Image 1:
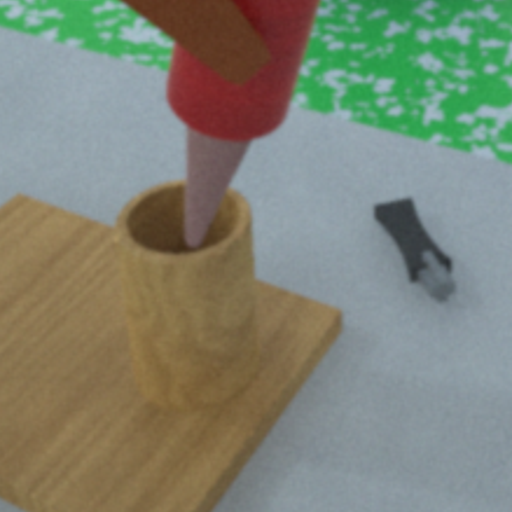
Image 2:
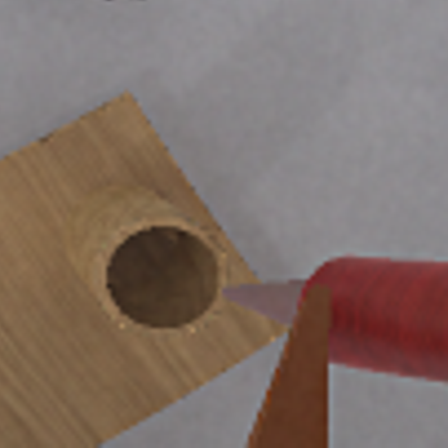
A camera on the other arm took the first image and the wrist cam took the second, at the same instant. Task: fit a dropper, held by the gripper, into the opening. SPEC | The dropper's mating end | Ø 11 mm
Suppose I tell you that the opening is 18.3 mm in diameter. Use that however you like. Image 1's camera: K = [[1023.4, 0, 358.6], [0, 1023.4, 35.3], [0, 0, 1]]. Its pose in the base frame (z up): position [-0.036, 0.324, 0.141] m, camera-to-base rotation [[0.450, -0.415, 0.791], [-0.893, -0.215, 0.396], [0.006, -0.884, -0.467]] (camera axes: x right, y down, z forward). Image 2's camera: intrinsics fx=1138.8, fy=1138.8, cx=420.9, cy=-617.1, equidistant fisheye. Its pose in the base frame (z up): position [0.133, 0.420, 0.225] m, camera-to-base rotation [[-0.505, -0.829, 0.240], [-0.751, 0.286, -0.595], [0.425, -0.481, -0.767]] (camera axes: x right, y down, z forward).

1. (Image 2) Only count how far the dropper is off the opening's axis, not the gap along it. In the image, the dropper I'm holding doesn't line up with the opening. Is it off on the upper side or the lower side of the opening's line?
lower
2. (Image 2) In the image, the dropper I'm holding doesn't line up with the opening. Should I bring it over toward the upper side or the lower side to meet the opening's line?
upper
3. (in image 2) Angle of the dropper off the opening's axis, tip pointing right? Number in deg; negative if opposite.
-16
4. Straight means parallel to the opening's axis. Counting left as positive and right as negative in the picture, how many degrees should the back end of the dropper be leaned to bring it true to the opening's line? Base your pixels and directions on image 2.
16°
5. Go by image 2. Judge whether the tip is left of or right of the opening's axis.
right
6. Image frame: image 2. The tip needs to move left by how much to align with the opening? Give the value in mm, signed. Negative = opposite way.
9.7
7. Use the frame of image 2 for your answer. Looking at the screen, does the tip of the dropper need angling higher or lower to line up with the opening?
Higher
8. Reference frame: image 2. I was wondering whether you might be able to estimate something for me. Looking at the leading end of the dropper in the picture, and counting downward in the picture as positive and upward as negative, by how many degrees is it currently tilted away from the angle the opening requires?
+7°
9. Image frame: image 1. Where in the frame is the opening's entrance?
(183, 217)
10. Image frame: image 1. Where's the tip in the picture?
(193, 241)
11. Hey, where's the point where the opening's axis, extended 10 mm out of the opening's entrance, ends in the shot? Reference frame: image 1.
(179, 166)
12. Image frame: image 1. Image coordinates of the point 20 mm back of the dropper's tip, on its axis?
(215, 150)
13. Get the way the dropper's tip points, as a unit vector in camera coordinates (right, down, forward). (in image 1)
[-0.25, 0.76, 0.60]
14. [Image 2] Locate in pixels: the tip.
(227, 292)
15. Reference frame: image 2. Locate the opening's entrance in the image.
(163, 278)
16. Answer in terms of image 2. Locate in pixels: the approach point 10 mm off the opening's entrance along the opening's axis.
(178, 292)
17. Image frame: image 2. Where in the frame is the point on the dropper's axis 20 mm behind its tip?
(302, 304)
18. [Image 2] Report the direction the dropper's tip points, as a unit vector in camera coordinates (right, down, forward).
[-0.65, 0.50, 0.57]
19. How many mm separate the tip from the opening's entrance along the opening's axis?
2.8 mm
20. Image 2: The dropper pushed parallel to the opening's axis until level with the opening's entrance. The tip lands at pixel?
(223, 288)
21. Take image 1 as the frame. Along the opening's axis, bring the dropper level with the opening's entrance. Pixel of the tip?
(194, 255)
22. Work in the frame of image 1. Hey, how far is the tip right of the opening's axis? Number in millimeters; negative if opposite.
1.2
